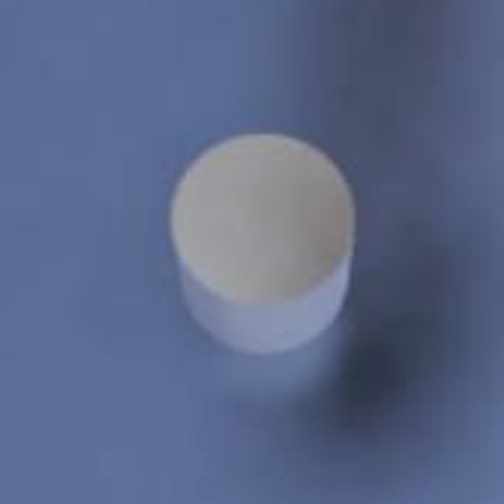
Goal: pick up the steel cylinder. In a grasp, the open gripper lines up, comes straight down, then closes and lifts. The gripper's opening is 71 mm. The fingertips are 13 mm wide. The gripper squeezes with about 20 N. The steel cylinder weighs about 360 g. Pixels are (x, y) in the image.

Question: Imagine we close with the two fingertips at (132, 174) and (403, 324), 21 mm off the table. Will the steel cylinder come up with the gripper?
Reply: Yes.
